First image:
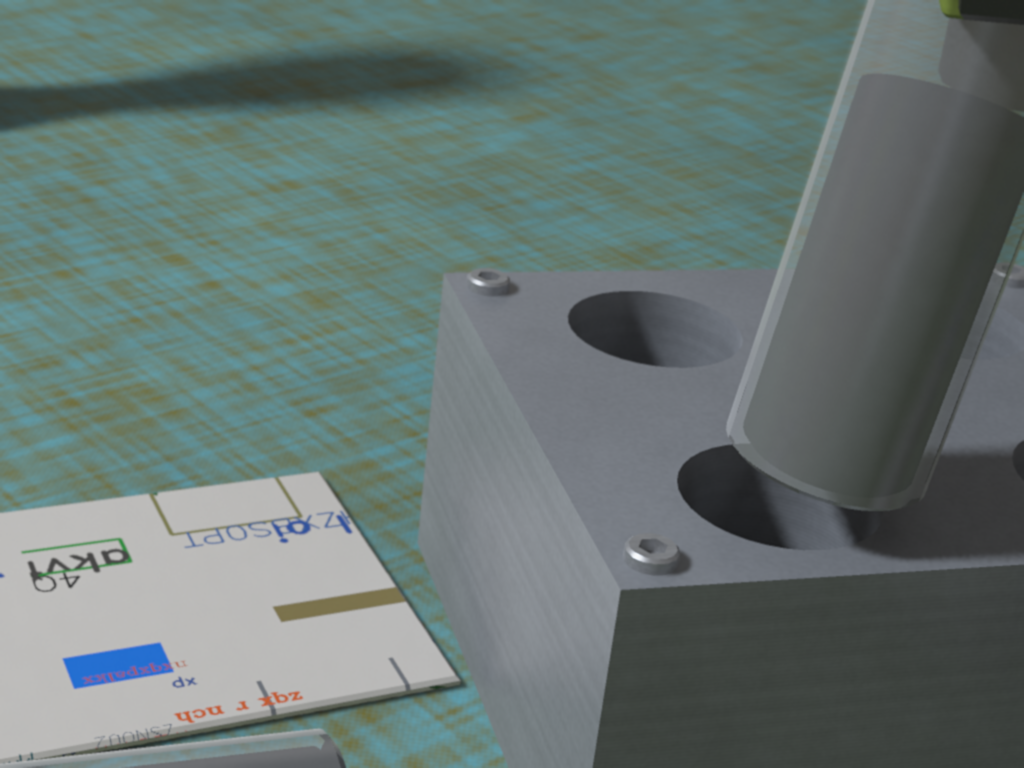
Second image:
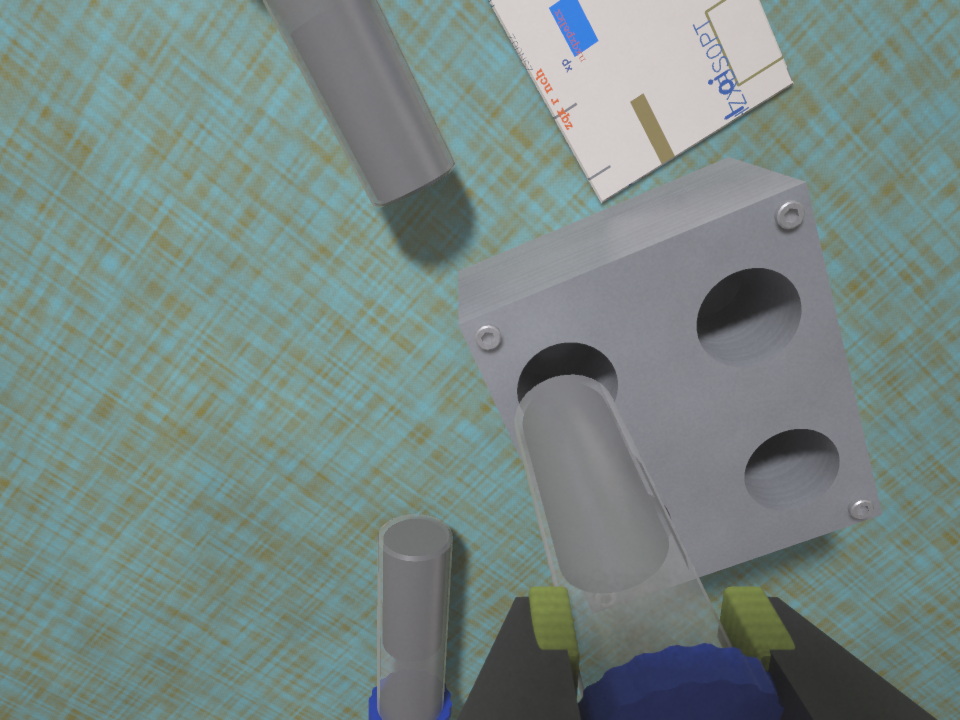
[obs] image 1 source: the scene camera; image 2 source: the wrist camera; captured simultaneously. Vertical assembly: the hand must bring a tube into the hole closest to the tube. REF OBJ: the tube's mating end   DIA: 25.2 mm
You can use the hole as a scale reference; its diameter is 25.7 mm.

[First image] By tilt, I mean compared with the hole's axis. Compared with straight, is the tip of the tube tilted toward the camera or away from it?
The tip is tilted 5° toward the camera.

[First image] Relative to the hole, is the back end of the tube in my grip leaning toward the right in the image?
Yes

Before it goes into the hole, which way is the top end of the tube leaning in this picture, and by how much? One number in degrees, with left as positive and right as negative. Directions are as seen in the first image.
-7°

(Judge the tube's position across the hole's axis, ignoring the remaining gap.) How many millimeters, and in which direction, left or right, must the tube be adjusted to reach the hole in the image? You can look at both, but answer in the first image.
4 mm, left

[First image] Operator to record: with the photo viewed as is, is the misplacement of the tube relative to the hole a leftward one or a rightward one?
Rightward

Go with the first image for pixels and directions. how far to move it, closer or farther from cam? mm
farther, 1 mm
